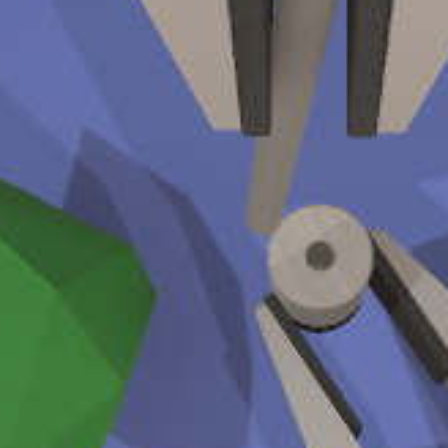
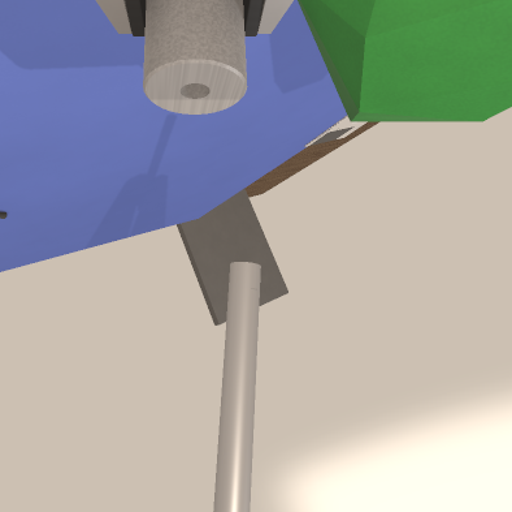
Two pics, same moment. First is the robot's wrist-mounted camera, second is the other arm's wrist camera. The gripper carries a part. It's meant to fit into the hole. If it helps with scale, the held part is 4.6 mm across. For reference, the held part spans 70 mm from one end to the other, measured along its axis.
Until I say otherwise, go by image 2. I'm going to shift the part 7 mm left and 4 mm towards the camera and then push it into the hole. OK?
No. Tilt the part's back end 5.6° right and 2.0° away from the camera, pivoting on its tip. Then make that move, and push it straight in.
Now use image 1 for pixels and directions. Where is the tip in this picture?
(263, 218)
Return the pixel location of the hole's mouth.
(320, 256)
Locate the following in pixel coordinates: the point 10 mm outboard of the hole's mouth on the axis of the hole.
(321, 240)
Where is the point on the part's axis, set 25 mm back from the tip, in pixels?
(277, 147)
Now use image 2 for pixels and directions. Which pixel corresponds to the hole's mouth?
(195, 91)
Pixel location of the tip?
(245, 265)
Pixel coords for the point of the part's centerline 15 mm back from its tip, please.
(239, 373)
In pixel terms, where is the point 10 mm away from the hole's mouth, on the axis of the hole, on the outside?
(195, 148)
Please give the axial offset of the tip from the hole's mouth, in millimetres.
28
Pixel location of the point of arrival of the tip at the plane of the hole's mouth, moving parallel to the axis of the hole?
(238, 100)
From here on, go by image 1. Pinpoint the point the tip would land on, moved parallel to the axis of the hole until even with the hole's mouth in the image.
(270, 264)
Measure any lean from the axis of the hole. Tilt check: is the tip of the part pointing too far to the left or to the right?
left
